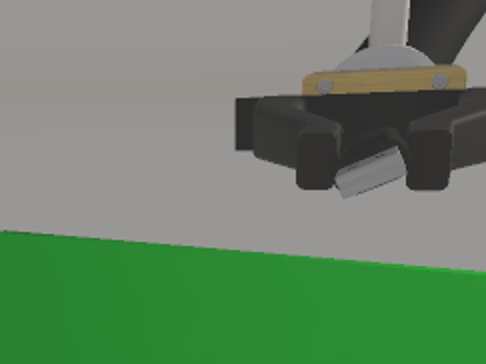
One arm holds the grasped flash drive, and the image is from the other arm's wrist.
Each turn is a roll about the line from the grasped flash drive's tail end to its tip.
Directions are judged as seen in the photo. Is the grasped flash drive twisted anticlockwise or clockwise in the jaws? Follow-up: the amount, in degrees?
anticlockwise, 24 deg

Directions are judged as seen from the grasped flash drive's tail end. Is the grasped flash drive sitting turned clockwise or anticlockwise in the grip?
clockwise
